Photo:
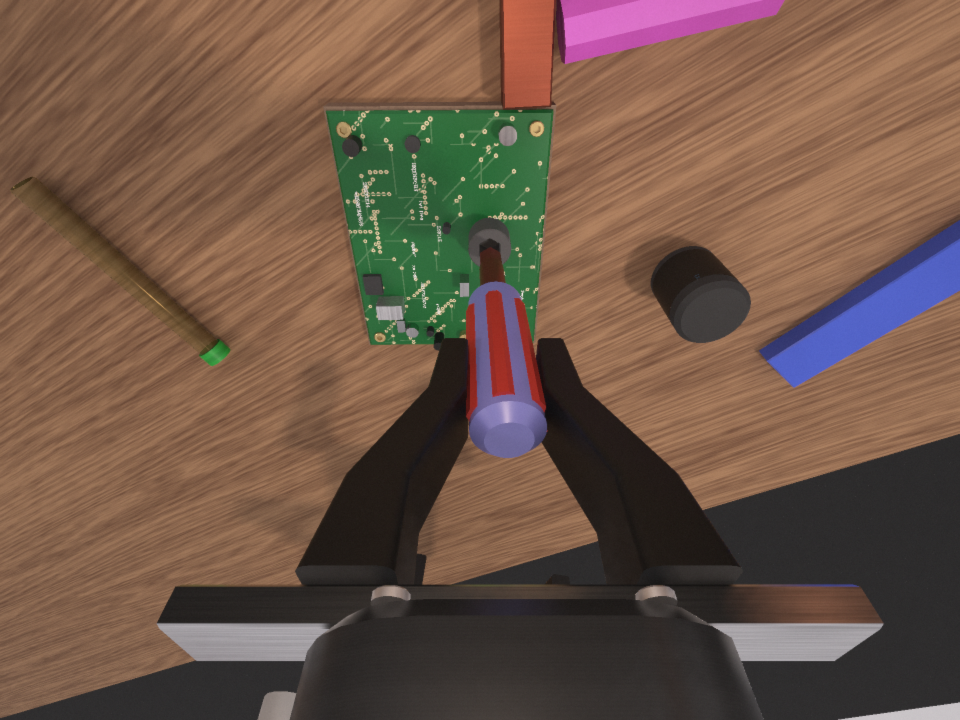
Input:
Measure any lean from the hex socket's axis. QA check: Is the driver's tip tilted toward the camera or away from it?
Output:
The tip is tilted 2° away from the camera.
